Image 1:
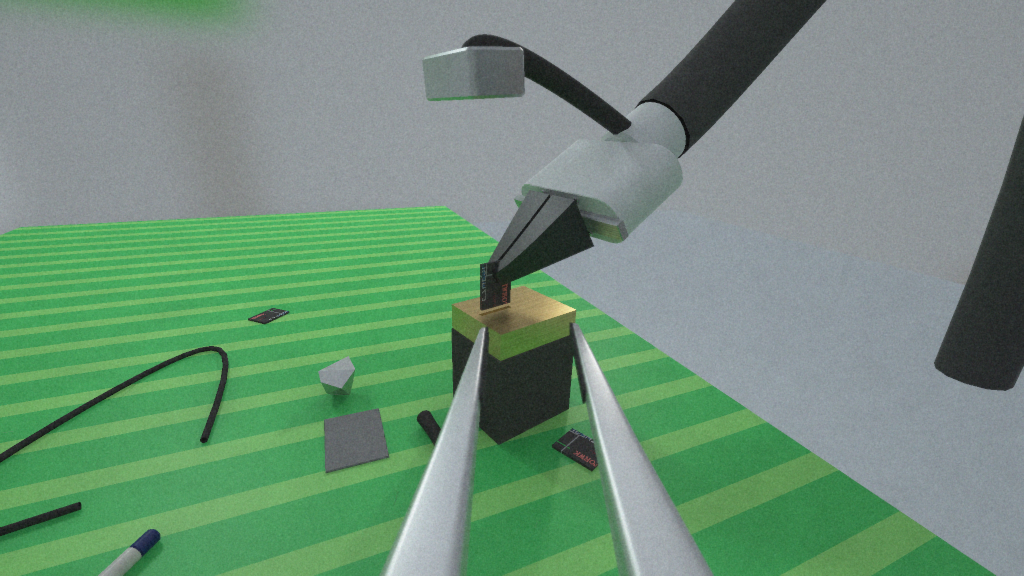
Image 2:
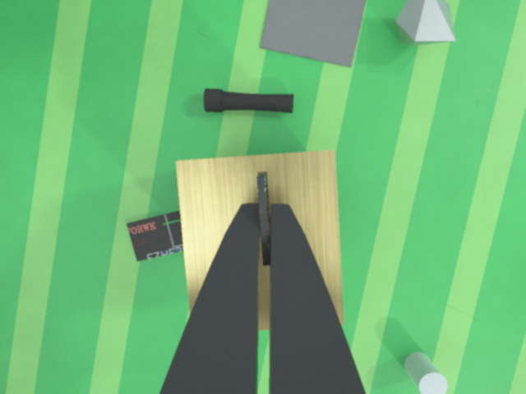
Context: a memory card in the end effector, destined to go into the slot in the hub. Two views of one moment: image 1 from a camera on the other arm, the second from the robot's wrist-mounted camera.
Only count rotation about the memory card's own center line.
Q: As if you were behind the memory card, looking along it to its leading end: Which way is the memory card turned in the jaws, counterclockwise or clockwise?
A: counterclockwise
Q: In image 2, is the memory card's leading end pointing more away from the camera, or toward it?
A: away
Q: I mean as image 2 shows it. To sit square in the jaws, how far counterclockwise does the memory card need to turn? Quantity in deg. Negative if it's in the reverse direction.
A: -5
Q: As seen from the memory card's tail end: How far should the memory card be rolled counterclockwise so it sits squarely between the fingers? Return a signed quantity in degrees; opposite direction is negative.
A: -5
